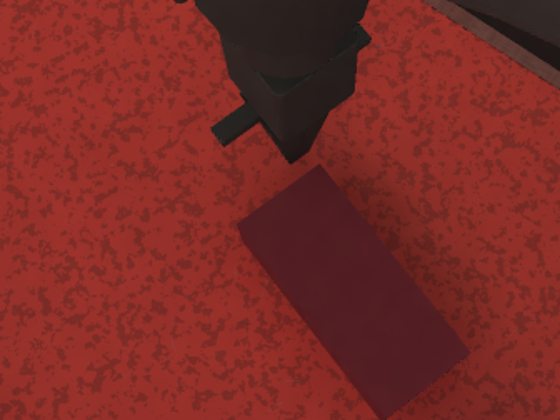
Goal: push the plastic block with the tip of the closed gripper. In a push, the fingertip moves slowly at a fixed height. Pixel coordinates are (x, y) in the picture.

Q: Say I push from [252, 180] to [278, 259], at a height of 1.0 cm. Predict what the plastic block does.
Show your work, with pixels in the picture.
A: In the picture, it goes mostly down.
The center of mass is at [351, 294].
The push's line passes left of the center of mass.
Pushing down, left of the center of mass, turns it counterclockwise.
Answer: It slides, and turns counterclockwise by about 5° (seen from above).
